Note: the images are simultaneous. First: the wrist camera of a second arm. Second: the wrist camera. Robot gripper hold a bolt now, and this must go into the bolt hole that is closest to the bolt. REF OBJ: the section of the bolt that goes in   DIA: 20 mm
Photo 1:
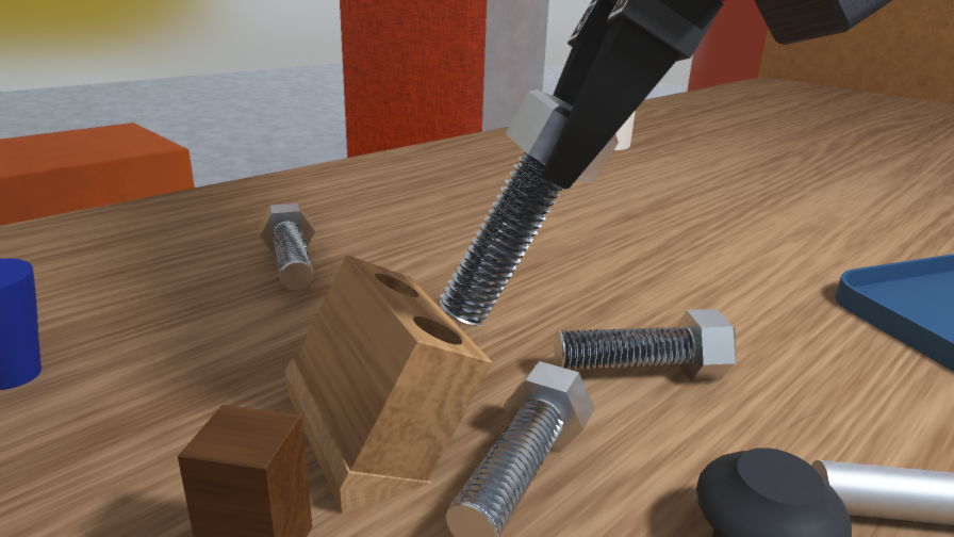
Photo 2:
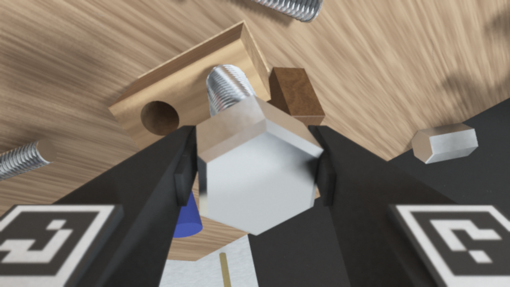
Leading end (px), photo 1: (460, 311)
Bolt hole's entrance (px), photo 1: (437, 330)
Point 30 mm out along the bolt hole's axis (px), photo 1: (473, 262)
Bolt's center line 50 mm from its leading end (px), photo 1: (524, 201)
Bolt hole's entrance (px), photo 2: (228, 85)
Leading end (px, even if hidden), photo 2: (226, 83)
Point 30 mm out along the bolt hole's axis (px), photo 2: (222, 107)
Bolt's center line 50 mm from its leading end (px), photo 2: (241, 126)
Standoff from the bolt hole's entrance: 10.5 mm
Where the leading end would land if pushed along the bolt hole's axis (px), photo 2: (228, 76)
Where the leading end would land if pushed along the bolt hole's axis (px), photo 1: (448, 335)
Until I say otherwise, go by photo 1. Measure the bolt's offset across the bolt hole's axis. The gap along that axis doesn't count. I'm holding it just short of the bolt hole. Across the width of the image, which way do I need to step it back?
To the left.
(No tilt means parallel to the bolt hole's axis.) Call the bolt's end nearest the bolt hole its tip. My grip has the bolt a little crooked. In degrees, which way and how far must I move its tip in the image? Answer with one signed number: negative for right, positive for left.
-2°
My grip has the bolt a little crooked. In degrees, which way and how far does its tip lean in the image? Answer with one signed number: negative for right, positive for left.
2°
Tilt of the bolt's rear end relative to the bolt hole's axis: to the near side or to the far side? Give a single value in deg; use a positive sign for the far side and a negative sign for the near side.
-10
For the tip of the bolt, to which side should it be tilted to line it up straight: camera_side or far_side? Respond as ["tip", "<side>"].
["tip", "camera_side"]
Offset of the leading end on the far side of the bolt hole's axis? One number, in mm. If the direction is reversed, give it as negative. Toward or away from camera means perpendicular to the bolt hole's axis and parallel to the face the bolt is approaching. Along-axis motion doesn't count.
0.5
